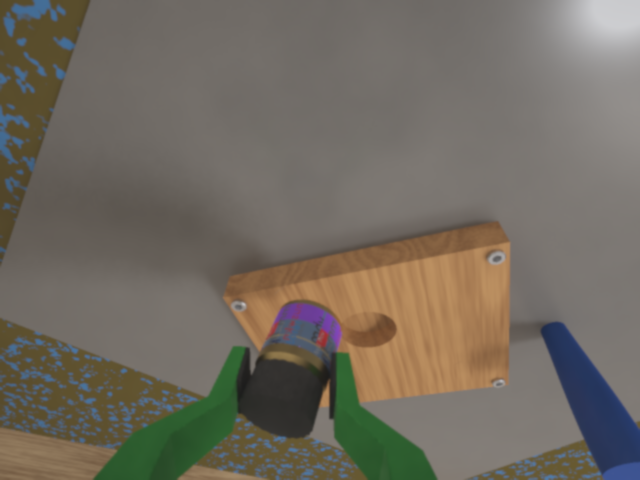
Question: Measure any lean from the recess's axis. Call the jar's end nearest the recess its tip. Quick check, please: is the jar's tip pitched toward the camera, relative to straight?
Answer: No
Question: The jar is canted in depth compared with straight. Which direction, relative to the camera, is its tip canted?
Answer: Away from the camera
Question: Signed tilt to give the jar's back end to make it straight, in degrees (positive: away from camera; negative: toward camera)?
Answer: +2°
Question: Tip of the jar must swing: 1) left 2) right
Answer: 1
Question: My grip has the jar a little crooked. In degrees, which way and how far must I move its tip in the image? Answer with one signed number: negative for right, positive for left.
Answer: 13°
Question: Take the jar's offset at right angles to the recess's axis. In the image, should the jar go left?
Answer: No
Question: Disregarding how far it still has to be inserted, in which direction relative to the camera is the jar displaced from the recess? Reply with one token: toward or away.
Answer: toward
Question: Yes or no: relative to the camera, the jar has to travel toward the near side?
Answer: No
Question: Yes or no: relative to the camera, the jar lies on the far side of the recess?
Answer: No
